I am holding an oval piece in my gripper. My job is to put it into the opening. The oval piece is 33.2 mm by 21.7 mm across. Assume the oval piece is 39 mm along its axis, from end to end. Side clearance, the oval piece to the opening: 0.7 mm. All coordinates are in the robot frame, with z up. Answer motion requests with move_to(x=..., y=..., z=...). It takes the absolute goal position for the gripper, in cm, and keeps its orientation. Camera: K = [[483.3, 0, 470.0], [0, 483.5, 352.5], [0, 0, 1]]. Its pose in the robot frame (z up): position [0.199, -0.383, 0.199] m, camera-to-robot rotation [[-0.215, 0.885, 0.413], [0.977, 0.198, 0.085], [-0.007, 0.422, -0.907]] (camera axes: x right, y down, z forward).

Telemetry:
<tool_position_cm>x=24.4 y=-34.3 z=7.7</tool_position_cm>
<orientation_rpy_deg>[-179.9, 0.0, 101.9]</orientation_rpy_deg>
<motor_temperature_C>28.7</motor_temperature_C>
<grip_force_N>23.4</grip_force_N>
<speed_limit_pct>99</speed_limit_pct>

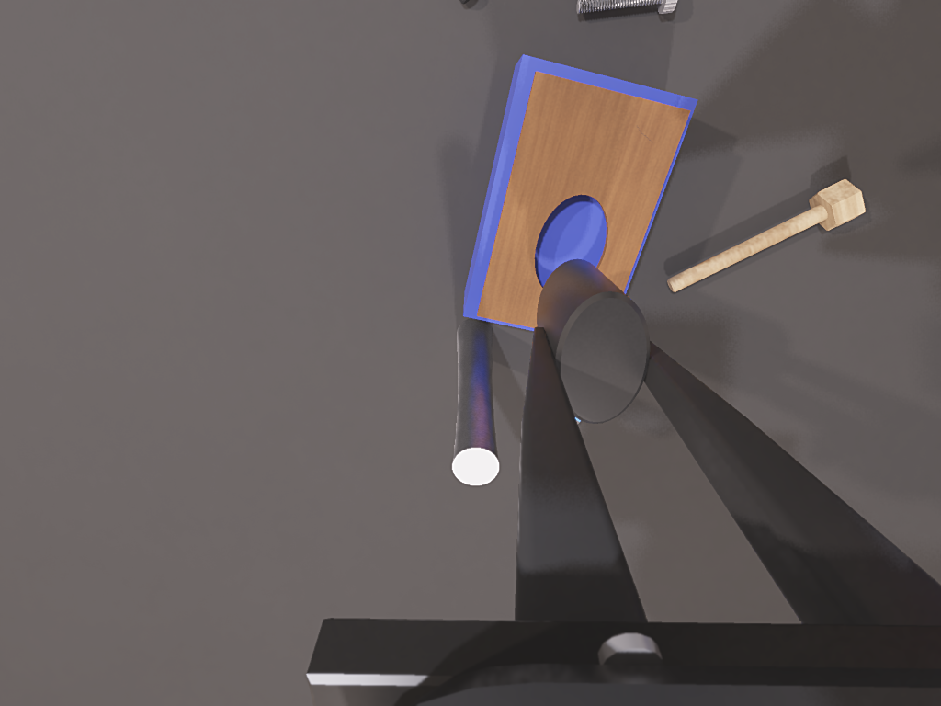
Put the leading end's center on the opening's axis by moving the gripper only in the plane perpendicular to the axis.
move_to(x=22.9, y=-34.4, z=7.7)
